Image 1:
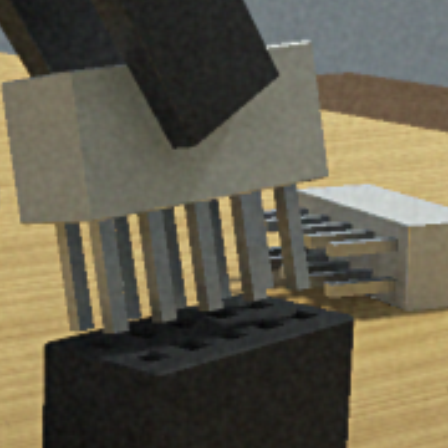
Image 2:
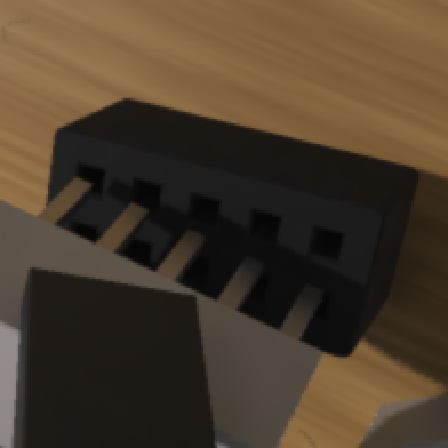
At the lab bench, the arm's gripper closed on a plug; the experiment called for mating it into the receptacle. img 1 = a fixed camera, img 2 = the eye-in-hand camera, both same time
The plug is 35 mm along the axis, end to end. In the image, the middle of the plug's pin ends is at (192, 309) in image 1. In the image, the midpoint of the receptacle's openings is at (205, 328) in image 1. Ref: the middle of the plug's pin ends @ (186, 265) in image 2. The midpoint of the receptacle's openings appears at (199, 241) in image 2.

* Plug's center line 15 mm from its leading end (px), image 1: (178, 201)
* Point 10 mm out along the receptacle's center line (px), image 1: (207, 257)
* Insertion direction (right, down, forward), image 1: [-0.03, 0.98, 0.20]
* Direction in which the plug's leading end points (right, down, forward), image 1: [0.14, 0.99, 0.07]
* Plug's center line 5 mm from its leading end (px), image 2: (171, 284)
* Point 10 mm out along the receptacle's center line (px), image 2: (170, 264)
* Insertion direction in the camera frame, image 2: [0.42, -0.35, 0.84]
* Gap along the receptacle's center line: 2 mm
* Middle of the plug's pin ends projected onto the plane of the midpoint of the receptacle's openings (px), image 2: (192, 260)
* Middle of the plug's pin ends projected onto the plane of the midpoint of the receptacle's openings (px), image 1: (192, 324)
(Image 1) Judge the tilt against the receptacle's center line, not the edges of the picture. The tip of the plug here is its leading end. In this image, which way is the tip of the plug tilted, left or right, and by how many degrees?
Right, 9.8 degrees
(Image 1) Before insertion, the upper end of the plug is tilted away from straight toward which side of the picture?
Left
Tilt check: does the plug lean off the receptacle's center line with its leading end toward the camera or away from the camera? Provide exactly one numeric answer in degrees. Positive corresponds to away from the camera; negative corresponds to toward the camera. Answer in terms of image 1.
-6.8
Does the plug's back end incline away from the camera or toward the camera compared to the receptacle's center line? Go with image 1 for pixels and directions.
Away
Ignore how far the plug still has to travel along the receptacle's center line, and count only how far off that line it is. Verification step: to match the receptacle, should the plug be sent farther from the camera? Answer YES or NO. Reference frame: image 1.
NO
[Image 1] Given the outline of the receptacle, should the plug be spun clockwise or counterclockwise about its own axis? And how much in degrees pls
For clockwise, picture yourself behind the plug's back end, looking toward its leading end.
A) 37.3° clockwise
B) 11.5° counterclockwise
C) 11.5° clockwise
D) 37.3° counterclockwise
B
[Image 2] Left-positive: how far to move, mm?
-1 mm
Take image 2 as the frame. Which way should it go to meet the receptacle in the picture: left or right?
Right
